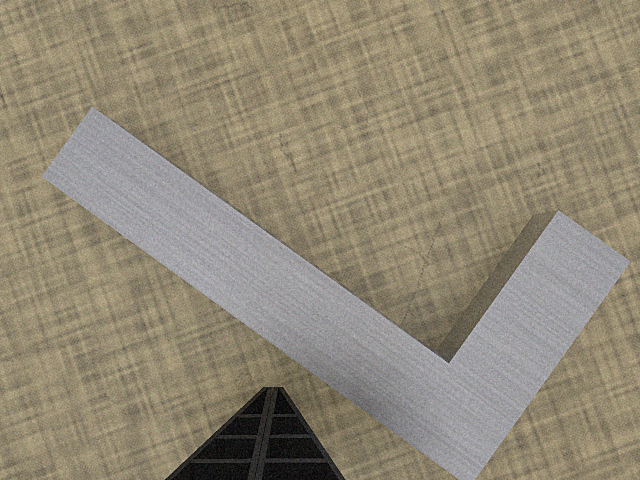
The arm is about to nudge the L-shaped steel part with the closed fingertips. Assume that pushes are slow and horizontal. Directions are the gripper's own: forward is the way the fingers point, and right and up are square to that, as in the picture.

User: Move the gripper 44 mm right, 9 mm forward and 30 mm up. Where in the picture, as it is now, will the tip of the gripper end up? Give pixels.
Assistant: (414, 307)

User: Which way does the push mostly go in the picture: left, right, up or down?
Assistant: right

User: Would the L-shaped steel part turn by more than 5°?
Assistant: Yes
